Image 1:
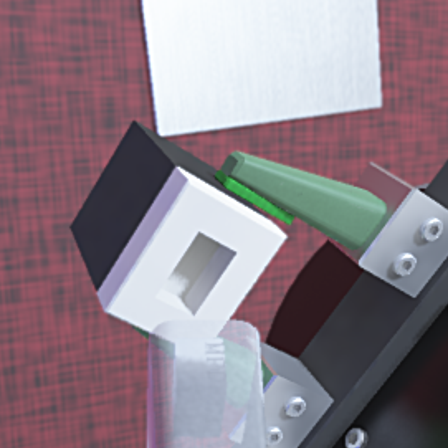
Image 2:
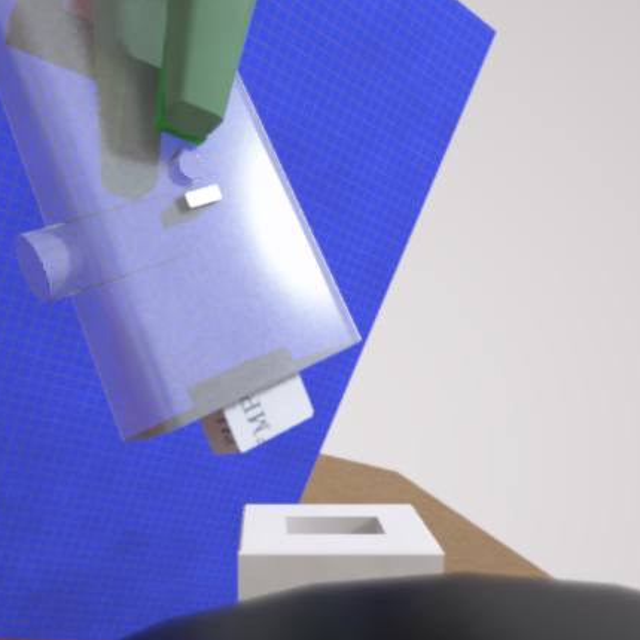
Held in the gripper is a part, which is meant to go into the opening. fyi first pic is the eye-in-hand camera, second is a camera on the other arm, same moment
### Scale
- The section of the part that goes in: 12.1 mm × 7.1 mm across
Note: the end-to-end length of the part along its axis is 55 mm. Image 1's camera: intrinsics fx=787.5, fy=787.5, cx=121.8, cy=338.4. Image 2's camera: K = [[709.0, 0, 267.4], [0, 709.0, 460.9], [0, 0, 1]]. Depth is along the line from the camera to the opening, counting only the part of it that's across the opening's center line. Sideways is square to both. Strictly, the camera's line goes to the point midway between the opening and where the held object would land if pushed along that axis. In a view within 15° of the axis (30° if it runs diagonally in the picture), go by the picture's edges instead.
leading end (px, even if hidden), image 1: (196, 363)
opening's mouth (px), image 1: (196, 275)
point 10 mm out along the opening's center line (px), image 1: (214, 301)
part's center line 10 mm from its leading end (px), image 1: (199, 415)
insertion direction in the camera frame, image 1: [-0.20, -0.47, 0.86]
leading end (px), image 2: (264, 435)
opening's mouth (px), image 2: (333, 525)
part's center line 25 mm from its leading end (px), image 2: (188, 248)
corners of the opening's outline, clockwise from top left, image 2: (285, 516), (377, 516), (386, 534), (286, 534)
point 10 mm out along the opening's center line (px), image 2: (335, 453)
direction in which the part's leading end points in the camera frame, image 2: [0.37, 0.91, 0.19]
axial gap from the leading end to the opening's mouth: 13 mm
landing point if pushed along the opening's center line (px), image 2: (264, 529)
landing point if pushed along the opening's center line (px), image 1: (174, 325)
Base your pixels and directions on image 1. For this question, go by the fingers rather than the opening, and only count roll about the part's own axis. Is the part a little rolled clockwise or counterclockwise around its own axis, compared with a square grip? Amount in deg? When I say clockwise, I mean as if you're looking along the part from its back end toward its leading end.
0 degrees
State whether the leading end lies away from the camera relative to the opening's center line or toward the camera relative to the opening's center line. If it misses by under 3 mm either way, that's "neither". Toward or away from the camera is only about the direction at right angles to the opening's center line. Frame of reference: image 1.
away
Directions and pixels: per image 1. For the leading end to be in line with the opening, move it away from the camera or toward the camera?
toward
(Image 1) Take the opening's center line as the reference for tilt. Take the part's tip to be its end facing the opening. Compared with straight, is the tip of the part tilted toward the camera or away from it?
The tip is tilted 10° toward the camera.
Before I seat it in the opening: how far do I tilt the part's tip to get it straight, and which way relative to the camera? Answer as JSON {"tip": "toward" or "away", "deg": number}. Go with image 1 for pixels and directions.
{"tip": "away", "deg": 10}
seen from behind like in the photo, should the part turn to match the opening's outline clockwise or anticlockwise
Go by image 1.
clockwise
